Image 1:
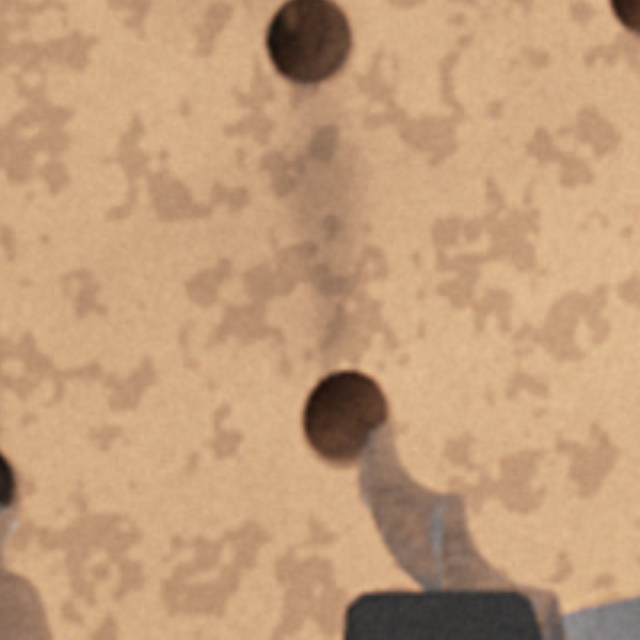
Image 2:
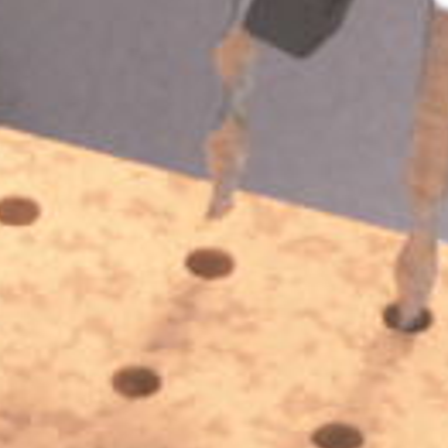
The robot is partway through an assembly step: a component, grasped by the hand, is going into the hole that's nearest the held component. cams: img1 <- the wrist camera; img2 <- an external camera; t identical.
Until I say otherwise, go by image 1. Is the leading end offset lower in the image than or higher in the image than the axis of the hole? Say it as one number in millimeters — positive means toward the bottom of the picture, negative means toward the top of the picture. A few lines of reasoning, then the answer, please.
Leading end at x=377, y=465, hole at x=347, y=417
Gap along the axis ≈ 7.2 mm
Pushed straight in, it lands at x=343, y=426
Its miss has a component of 8.7 px toward the bottom of the picture
Scale that way ≈ 16.19 px/mm
Offset = 8.7 / 16.19 = 0.5 mm
=> 0.5
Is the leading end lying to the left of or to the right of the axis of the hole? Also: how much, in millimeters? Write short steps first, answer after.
Leading end at x=377, y=465, hole at x=347, y=417
Gap along the axis ≈ 7.2 mm
Pushed straight in, it lands at x=343, y=426
Its miss has a component of 3.9 px to the left
Scale that way ≈ 15.18 px/mm
Offset = 3.9 / 15.18 = 0.3 mm
=> Left, 0.3 mm
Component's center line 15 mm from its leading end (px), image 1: x=463, y=567
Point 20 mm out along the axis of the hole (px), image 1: x=454, y=539
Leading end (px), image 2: x=219, y=210
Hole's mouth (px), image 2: x=209, y=262
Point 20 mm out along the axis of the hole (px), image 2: x=225, y=120
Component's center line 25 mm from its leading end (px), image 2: x=240, y=29
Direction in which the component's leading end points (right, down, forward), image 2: [0.03, 0.70, 0.71]
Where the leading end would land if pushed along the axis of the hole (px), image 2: x=213, y=260
